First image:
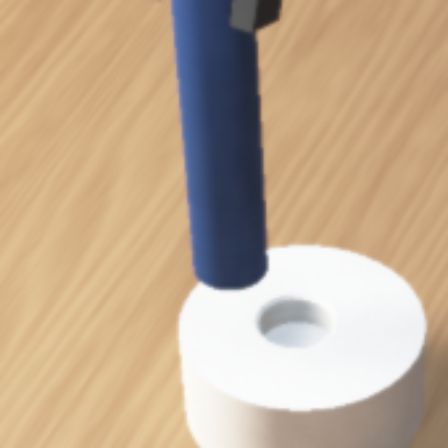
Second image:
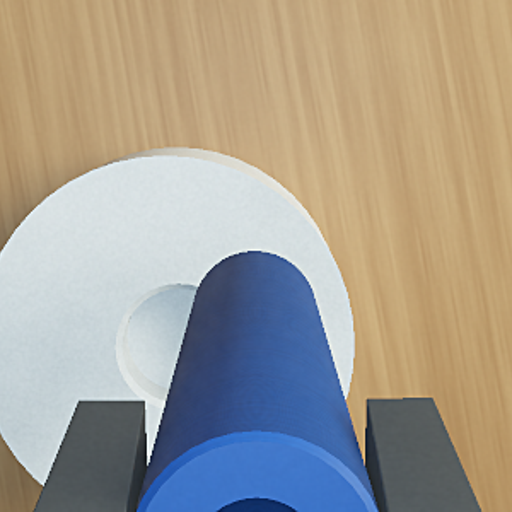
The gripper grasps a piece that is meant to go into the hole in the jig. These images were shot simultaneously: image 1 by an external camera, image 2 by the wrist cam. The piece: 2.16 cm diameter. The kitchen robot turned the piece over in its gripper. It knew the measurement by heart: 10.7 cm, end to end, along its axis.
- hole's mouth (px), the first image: (296, 320)
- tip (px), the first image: (231, 267)
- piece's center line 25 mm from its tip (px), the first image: (226, 197)
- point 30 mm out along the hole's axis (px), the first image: (293, 241)
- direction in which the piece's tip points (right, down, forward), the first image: [-0.04, 0.67, 0.74]
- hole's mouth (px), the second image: (179, 347)
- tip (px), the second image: (254, 312)
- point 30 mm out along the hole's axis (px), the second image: (168, 387)
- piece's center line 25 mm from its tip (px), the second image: (254, 344)
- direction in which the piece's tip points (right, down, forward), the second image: [0.01, -0.01, 1.00]
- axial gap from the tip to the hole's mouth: 22.0 mm
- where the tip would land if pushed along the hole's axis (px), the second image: (254, 290)
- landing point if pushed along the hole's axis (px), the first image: (234, 324)
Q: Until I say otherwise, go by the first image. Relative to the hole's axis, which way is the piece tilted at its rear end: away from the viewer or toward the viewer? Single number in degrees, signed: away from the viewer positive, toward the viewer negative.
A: 0.0
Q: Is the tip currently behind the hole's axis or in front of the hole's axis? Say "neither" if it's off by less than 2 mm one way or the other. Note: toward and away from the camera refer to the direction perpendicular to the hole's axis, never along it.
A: neither
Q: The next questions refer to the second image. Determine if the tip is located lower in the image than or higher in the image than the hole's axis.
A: higher
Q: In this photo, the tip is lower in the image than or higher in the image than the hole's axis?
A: higher
